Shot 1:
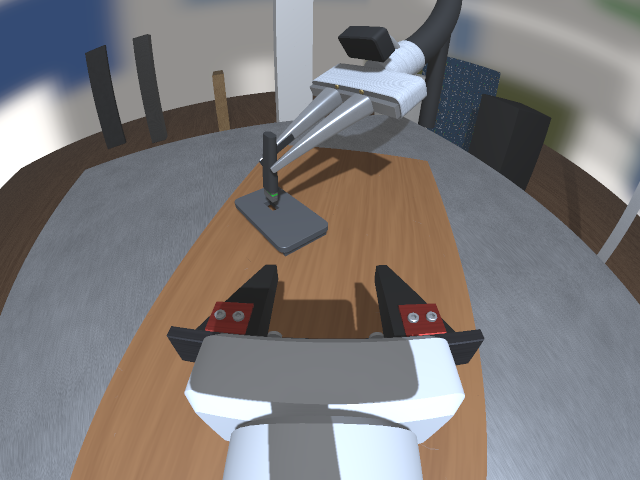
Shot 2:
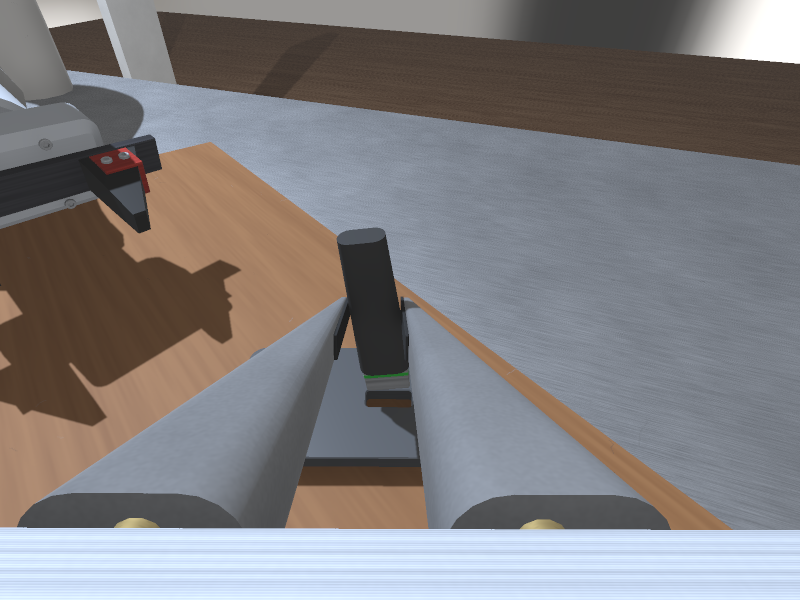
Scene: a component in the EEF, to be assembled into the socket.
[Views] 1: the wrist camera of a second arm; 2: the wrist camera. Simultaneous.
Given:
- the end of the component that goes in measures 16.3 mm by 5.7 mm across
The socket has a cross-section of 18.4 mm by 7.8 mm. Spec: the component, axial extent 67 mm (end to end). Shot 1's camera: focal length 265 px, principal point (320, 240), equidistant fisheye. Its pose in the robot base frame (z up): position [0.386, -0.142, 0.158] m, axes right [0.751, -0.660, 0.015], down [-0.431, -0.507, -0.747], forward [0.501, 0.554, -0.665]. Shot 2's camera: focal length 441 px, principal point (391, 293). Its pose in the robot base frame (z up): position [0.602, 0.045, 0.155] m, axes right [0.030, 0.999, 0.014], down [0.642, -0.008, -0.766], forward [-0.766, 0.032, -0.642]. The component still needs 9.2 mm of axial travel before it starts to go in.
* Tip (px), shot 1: (270, 197)
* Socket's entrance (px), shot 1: (271, 205)
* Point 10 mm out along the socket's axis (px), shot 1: (270, 196)
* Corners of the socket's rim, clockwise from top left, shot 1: (263, 202), (270, 199), (279, 207), (272, 210)
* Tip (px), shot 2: (388, 383)
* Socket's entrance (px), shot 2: (389, 398)
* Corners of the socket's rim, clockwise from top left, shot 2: (366, 390), (412, 390), (412, 406), (365, 406)
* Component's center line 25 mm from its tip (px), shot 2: (380, 338)
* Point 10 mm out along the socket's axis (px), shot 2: (389, 382)
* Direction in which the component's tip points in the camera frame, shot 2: [0.11, 0.76, 0.64]
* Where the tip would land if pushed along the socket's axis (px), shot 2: (388, 398)
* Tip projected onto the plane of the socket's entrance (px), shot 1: (271, 205)
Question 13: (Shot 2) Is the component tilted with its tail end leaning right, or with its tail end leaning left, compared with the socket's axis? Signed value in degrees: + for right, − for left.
-7
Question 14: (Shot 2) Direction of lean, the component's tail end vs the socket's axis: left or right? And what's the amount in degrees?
7 deg left
